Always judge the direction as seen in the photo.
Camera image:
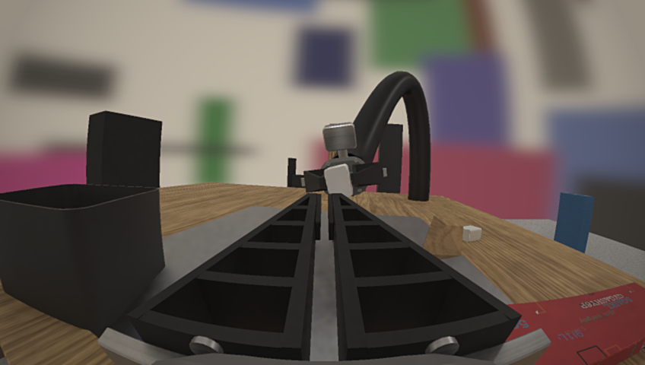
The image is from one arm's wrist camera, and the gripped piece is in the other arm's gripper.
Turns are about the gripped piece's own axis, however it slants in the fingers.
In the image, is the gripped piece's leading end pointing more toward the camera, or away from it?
Toward

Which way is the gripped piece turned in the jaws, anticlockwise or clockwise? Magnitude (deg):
Anticlockwise, 6°
